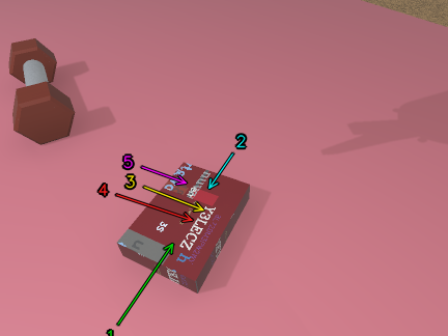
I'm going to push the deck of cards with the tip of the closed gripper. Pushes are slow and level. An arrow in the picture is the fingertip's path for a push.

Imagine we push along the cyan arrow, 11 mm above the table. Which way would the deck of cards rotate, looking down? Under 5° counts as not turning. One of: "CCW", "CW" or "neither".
neither
